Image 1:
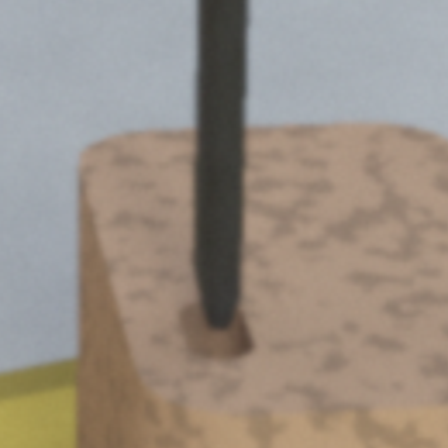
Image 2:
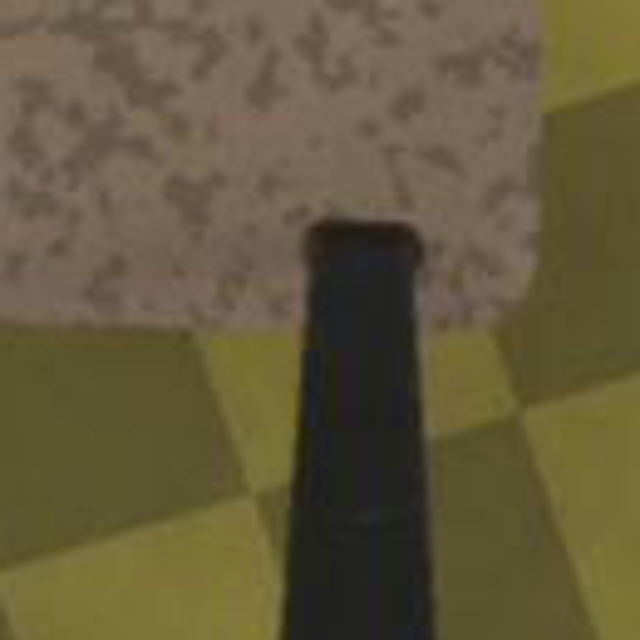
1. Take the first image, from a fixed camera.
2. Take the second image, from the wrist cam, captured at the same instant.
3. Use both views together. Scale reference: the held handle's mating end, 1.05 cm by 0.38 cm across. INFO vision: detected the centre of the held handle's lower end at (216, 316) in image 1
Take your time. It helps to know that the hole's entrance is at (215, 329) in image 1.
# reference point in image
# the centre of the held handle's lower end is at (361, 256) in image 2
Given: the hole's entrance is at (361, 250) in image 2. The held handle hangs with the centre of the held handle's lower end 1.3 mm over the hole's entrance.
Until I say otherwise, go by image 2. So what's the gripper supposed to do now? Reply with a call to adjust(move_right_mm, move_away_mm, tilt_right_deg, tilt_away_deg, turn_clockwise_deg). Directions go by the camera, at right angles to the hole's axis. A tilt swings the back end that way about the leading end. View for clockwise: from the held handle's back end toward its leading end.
adjust(0.0, 0.0, 0, 0, 0)
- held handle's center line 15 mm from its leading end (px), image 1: (219, 168)
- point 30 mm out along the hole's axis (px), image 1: (222, 29)
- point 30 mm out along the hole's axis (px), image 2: (360, 402)
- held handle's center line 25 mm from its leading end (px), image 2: (360, 380)
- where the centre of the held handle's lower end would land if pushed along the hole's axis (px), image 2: (361, 250)
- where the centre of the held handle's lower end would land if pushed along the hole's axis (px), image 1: (215, 329)
